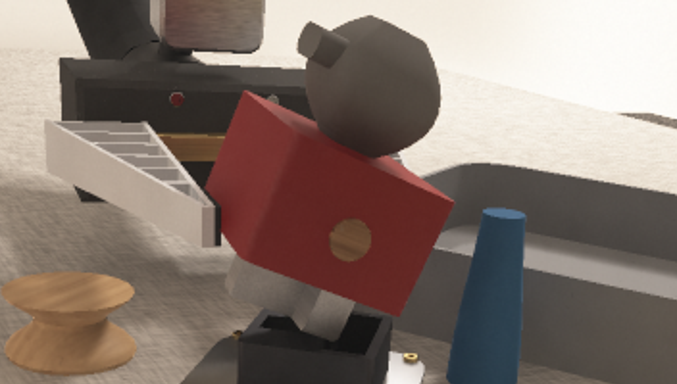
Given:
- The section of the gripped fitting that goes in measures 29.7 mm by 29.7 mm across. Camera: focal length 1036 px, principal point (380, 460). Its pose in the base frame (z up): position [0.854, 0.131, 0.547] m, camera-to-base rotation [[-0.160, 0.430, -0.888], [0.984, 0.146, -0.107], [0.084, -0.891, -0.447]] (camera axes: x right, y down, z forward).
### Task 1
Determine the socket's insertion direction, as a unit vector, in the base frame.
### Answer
[0.00, 0.00, -1.00]

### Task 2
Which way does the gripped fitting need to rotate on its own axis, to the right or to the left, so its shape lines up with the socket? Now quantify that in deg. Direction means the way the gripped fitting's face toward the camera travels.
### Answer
Left, 30°

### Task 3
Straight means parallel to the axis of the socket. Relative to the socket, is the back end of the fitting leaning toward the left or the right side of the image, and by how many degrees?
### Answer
Toward the right side, 21 degrees

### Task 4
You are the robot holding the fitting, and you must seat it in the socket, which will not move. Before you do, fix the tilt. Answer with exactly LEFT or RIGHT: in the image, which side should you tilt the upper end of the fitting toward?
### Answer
LEFT

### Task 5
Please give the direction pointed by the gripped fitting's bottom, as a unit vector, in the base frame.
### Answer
[0.15, -0.33, -0.93]

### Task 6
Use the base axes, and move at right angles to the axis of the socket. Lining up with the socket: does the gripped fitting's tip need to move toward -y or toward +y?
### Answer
+y

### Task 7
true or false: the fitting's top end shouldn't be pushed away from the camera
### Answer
true

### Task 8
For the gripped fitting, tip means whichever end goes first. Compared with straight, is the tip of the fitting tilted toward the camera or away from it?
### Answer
The tip is tilted 4° toward the camera.

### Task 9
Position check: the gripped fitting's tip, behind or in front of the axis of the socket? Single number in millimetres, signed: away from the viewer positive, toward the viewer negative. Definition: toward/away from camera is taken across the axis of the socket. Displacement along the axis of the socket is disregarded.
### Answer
-1.8

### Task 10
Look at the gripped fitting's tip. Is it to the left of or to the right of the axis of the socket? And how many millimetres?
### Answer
Left, 12.8 mm

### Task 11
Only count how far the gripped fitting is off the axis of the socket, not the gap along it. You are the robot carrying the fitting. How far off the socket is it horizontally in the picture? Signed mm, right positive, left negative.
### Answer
-12.8 mm
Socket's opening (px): (318, 328)
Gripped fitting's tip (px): (274, 307)
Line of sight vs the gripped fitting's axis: 76°
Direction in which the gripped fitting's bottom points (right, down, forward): [-0.43, 0.85, 0.32]
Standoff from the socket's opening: 6.0 mm
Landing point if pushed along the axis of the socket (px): (273, 327)
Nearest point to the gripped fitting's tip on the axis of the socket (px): (320, 308)
